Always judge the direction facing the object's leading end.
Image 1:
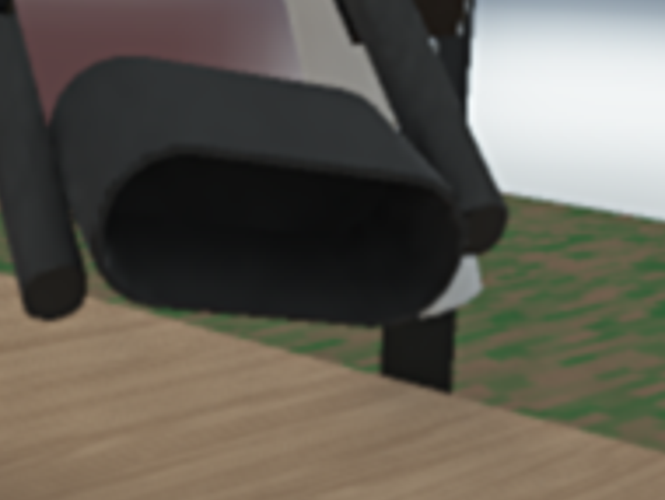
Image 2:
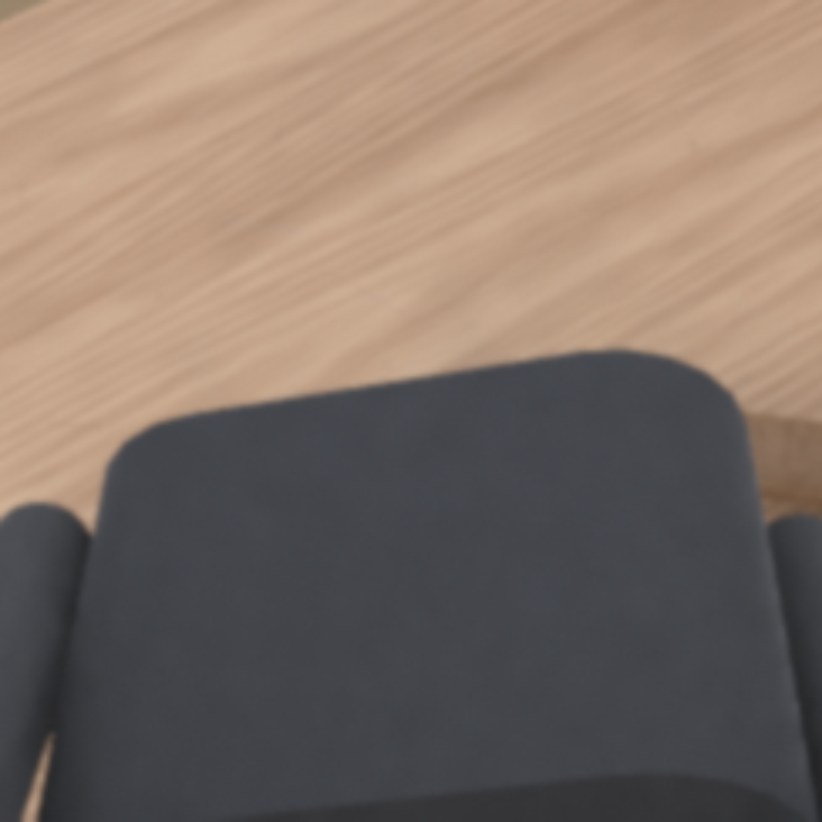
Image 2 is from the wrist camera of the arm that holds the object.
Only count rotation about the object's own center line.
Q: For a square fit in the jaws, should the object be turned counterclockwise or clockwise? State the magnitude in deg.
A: Counterclockwise, 15°
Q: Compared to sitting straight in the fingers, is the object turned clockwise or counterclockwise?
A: Clockwise
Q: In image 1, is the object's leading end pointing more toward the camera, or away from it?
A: Toward
